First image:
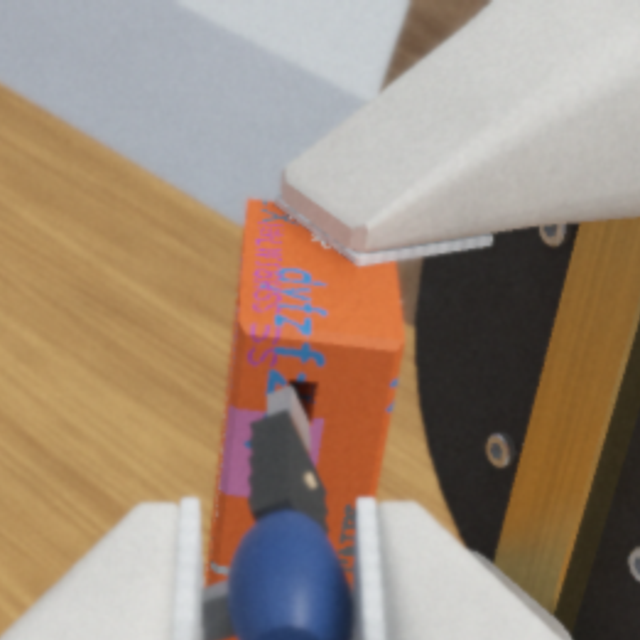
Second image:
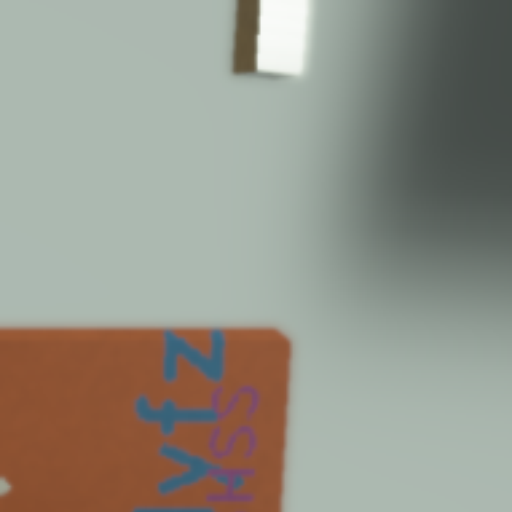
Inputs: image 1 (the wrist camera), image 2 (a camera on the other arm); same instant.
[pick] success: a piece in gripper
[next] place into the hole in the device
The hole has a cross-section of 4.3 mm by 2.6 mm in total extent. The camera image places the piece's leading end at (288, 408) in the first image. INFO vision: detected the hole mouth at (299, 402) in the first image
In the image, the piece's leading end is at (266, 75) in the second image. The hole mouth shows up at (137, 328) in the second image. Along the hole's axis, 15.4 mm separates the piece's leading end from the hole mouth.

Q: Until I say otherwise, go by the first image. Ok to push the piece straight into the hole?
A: Not yet. Twist the piece 30° clockwise, as seen from its rear end. Move the piece 1 mm to the right and 8 mm further from the camera. Then slide it straight in.
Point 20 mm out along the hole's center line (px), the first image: (300, 519)
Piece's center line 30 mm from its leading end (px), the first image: (291, 625)
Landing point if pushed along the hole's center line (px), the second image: (252, 328)
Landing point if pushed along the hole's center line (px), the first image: (288, 324)
